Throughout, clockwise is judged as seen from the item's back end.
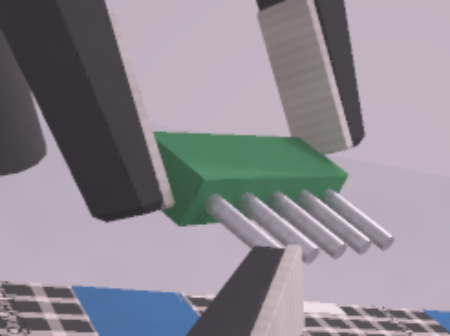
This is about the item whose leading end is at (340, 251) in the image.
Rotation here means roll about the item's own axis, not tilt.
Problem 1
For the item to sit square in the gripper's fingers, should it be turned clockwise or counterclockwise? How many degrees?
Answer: 15° clockwise
